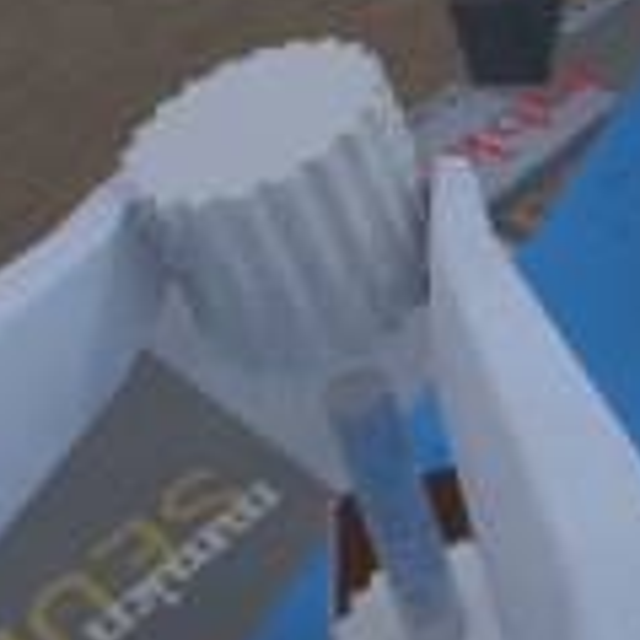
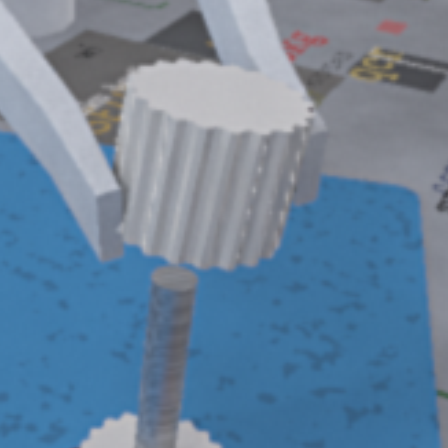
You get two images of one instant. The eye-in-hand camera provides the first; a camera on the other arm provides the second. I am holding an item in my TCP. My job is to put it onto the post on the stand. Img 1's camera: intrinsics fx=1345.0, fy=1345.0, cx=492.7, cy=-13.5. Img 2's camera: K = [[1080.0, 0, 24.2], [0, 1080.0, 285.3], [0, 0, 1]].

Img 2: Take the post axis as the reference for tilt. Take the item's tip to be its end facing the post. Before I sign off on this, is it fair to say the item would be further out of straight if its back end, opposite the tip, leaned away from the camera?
Yes

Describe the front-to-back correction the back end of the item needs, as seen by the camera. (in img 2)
Leaning toward the camera

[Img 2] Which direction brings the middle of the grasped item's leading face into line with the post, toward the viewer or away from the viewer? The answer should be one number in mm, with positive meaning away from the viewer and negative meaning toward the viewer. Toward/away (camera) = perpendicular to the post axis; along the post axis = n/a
4

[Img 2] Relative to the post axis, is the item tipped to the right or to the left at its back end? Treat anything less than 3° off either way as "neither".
right

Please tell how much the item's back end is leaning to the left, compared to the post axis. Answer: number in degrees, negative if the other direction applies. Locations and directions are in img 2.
-5

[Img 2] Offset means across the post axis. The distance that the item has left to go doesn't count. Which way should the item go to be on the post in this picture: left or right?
left

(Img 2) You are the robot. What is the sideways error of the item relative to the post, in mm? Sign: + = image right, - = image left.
+2 mm
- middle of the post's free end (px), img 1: [356, 391]
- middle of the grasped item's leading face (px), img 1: [328, 279]
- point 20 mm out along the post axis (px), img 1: [308, 253]
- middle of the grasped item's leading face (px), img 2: [191, 224]
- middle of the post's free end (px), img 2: [174, 277]
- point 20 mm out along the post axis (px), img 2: [186, 174]
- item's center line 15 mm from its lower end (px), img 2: [210, 139]
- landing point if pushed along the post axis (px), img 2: [183, 290]
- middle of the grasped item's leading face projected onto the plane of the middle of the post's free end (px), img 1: [357, 366]

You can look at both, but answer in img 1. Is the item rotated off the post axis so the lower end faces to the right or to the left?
right
